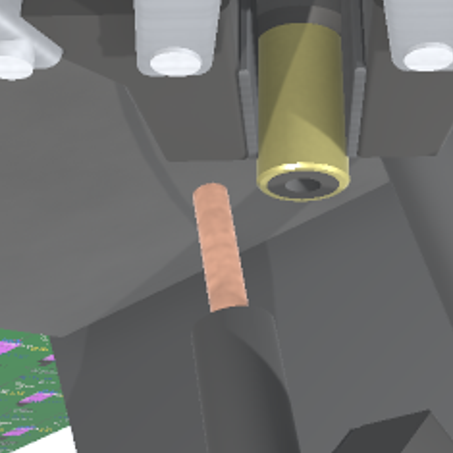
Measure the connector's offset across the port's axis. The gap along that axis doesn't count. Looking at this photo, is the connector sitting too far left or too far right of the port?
It's sitting too far left.

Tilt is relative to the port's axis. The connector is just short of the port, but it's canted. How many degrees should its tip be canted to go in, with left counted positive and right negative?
-10°

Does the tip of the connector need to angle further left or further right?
Further right

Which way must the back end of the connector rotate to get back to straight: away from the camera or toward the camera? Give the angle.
Away from the camera, 14°

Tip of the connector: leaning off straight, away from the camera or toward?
Away

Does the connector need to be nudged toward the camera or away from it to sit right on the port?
Away from it

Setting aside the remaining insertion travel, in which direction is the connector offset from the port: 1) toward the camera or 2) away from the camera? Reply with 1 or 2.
1

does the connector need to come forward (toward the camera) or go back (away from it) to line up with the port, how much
back, 1.1 mm
